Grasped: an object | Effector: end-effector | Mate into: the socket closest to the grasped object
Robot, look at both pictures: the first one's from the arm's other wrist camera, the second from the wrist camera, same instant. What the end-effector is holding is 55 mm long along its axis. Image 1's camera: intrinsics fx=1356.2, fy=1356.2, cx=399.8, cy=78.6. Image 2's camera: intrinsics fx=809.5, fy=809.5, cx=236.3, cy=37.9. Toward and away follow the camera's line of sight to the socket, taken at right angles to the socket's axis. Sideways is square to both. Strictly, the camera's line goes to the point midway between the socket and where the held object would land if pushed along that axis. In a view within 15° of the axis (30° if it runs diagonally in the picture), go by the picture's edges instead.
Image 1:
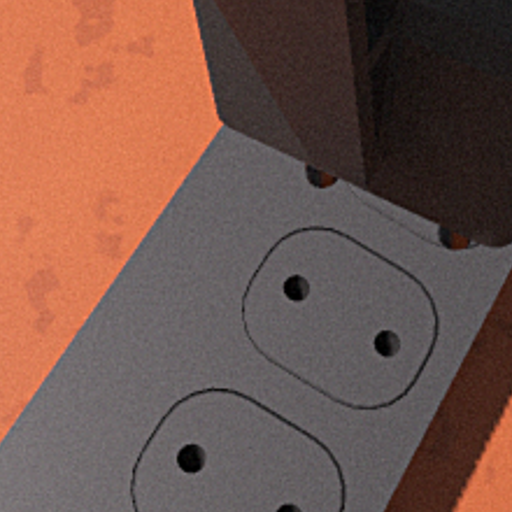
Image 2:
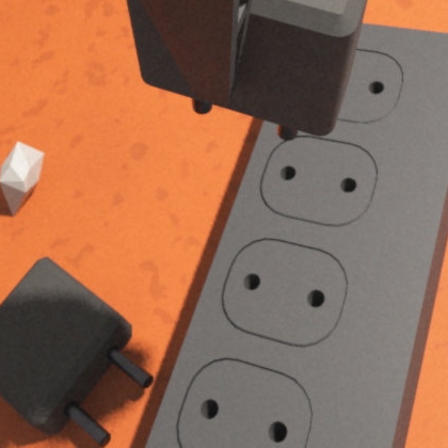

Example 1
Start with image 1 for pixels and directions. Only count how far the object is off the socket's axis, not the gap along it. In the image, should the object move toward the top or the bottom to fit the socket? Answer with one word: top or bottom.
top
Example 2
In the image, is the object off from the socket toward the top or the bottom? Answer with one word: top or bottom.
bottom
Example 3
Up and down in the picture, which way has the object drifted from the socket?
Down
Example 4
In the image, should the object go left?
No
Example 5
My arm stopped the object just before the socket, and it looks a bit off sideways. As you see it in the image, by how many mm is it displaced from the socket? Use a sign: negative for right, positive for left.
+8.4 mm
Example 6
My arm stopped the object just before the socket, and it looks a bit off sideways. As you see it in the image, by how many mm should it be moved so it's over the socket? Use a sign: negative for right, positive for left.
-8.4 mm
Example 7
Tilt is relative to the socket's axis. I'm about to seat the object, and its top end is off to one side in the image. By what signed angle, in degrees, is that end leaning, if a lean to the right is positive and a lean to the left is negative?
-13°
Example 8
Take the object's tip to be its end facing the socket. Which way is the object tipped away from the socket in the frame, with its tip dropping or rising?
dropping
